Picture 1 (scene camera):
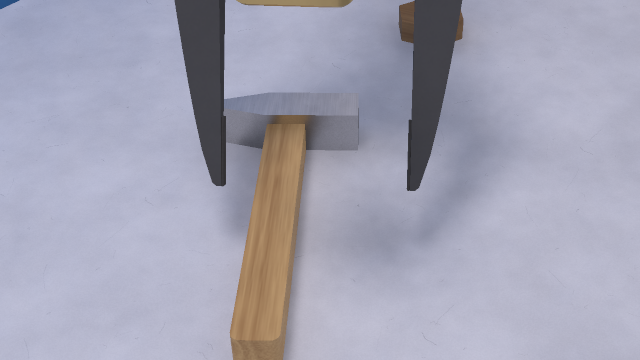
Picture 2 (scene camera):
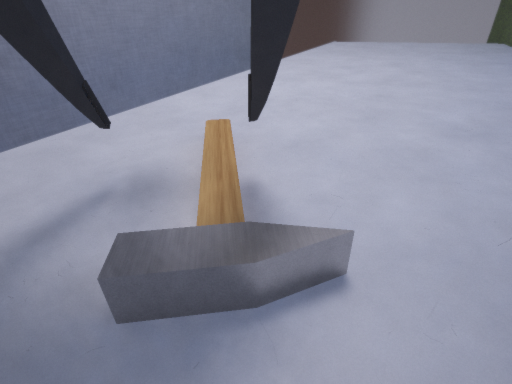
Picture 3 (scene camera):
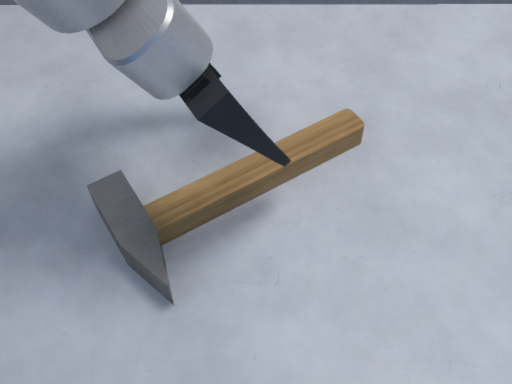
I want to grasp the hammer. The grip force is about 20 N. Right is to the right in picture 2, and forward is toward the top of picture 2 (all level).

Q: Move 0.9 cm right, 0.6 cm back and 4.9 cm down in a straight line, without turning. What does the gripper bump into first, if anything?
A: The table
